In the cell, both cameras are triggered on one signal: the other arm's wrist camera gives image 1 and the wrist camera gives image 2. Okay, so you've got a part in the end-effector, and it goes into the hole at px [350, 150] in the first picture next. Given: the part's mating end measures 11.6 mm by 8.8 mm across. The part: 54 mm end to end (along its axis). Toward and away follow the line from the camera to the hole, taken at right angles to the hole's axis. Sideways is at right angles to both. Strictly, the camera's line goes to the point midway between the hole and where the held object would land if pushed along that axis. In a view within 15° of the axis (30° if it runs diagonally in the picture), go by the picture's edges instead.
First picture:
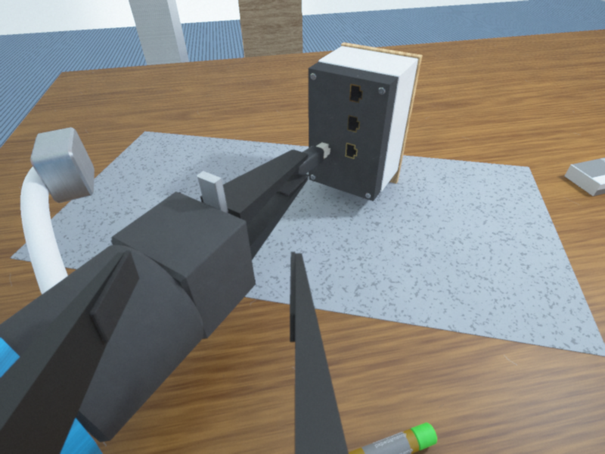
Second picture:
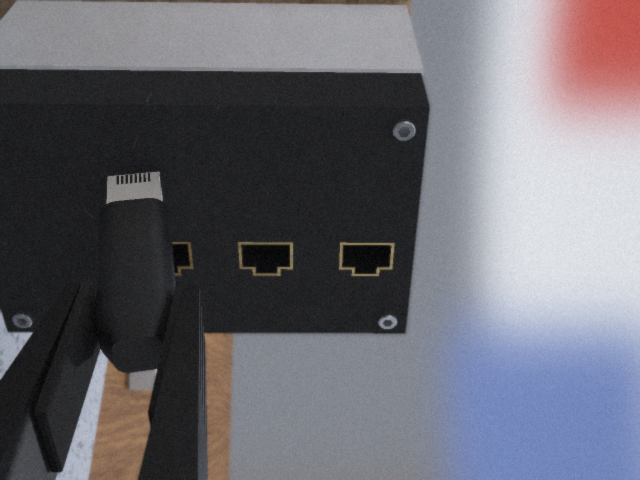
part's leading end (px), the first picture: x=324, y=149
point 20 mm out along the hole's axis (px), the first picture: x=339, y=161
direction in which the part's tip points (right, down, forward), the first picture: [0.49, -0.44, 0.75]
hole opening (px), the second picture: x=164, y=255
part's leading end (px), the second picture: x=135, y=185
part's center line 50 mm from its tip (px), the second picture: x=138, y=339
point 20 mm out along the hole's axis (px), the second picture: x=151, y=308
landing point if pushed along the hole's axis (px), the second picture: x=137, y=177
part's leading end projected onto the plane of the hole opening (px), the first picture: x=326, y=147
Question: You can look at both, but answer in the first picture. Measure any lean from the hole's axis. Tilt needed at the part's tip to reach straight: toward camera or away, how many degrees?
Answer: Toward, 10°
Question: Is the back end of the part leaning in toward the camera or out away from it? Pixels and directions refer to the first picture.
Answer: toward
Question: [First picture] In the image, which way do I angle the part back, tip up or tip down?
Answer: Tip up
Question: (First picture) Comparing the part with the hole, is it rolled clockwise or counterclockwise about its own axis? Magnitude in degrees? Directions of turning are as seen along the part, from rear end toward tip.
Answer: 0°
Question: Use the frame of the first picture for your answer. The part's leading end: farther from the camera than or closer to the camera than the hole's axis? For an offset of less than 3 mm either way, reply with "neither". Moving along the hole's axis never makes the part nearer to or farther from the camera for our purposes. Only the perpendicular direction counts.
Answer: farther
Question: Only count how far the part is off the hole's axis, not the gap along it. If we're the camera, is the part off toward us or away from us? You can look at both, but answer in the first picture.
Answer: away from us
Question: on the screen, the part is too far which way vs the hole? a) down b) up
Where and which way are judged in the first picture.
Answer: b
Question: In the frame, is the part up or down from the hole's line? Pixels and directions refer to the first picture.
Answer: It's up from the line in the frame.
